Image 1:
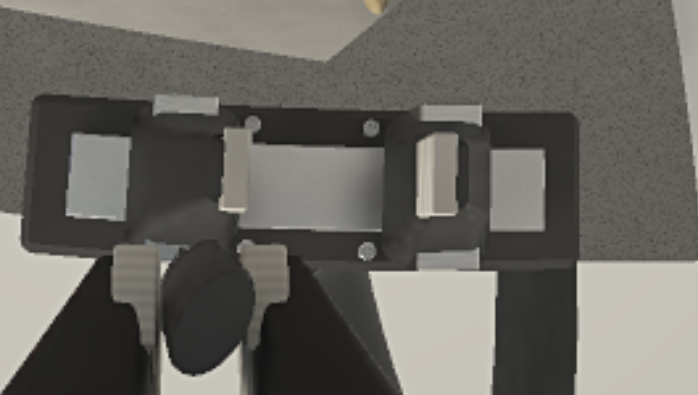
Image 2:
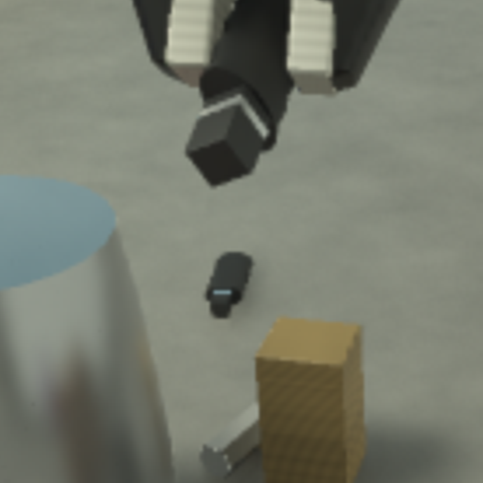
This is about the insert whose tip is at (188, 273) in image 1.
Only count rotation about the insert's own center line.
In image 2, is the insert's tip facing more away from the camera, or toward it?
Toward
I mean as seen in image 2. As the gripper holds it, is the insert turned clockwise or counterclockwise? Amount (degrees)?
Counterclockwise, 31 deg
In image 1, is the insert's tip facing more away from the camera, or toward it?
Away
